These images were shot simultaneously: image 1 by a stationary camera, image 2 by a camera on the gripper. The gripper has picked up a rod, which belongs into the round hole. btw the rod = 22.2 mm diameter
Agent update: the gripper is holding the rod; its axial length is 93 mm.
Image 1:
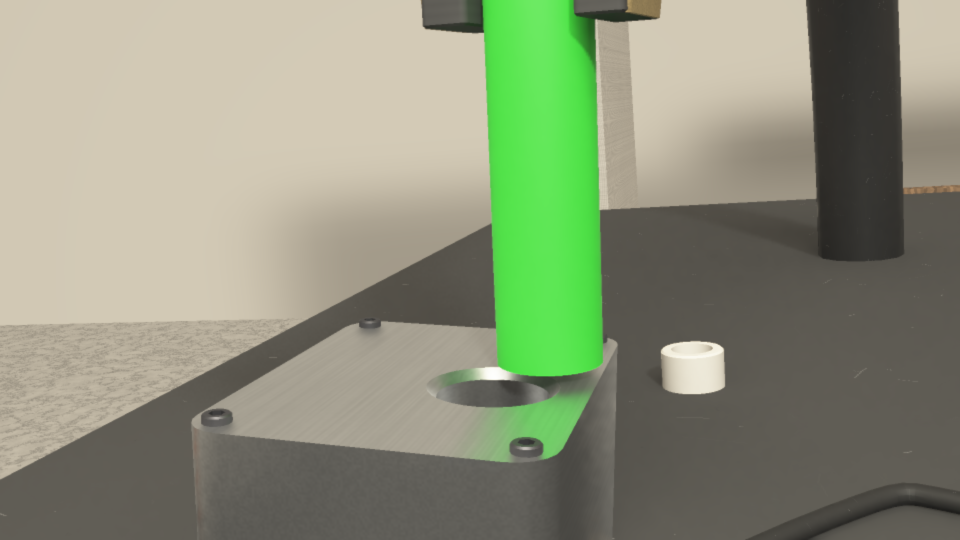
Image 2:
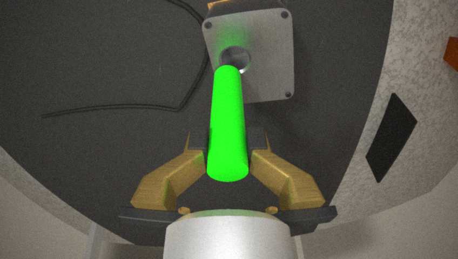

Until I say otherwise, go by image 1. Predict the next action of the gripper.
Swing the rod's back end 2.5° to the right, pivoting on its tip. Shift the rod 11.6 mm to the left and 11.0 mm toward the viewer. Then slide it straight in.

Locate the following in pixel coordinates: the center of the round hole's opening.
(493, 386)

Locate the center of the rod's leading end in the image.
(550, 361)

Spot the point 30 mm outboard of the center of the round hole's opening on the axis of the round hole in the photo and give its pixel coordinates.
(493, 238)

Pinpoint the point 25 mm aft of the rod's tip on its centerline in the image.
(546, 244)

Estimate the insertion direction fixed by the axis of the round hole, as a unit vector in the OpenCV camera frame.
[0.00, 0.98, 0.18]

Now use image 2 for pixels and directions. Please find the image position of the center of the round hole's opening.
(235, 60)

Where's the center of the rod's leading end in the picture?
(227, 76)

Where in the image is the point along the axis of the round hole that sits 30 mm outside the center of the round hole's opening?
(234, 80)

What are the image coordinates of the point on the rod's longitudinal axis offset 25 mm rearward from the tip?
(227, 94)

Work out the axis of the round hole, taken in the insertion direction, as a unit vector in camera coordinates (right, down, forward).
[0.04, -0.72, 0.69]

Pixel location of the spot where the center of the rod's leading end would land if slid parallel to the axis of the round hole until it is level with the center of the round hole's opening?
(227, 75)

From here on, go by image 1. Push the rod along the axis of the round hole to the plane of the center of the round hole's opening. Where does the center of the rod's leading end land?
(549, 371)
